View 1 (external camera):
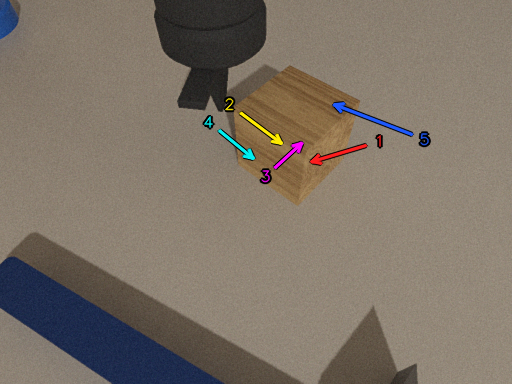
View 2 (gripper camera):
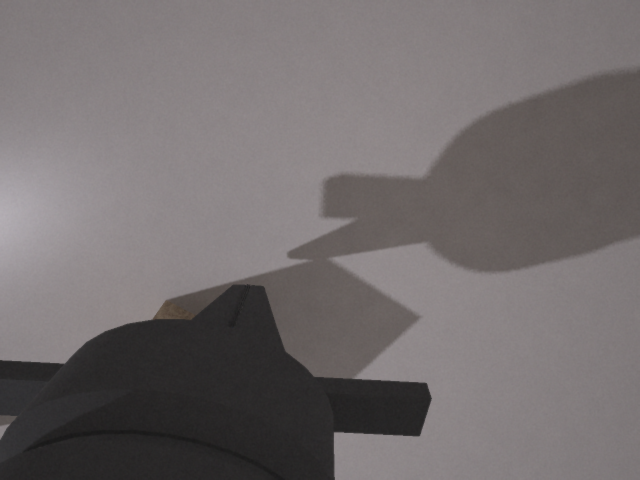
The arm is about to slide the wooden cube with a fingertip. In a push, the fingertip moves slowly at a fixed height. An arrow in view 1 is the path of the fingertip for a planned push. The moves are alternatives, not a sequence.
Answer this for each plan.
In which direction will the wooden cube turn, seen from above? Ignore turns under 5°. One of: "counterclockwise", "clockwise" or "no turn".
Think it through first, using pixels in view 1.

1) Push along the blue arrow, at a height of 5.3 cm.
Center of mass: (293, 135)
Path: (411, 134) to (334, 104)
Looking along the push, its line passes 1.7 cm right of the center of mass.
Pushing on the right turns it counterclockwise.
Answer: counterclockwise

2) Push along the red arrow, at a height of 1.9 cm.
Center of mass: (293, 135)
Path: (365, 145) to (312, 161)
Looking along the push, its line passes 1.9 cm left of the center of mass.
Pushing on the left turns it clockwise.
Answer: clockwise
